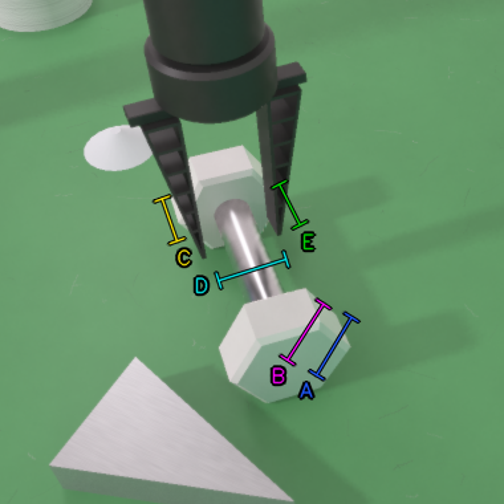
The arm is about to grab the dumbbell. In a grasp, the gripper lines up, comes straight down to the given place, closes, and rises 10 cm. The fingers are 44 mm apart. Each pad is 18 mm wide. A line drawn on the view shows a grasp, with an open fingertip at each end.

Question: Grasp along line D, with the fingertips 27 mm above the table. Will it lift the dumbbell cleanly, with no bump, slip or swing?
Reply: Yes.
